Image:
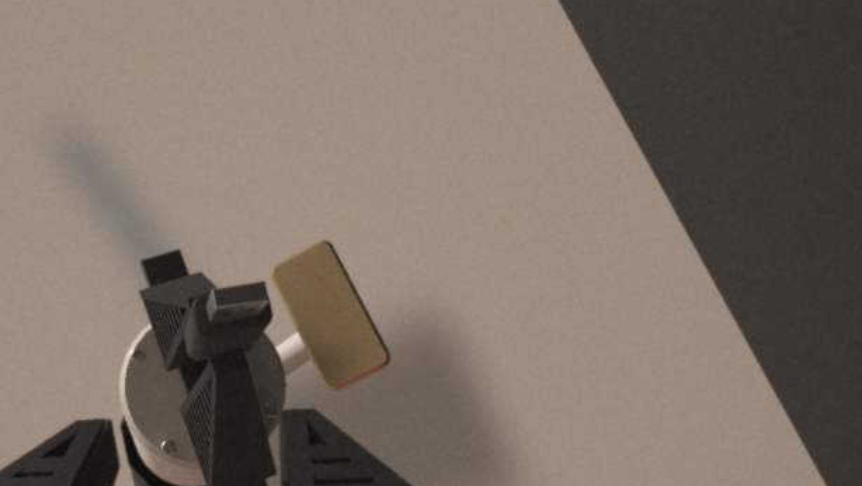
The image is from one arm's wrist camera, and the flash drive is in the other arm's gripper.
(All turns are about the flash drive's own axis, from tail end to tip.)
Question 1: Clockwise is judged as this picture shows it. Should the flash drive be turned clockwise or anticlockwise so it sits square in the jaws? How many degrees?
8° anticlockwise
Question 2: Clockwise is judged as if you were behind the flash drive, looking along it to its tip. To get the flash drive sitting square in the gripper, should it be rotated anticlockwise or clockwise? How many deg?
8° clockwise
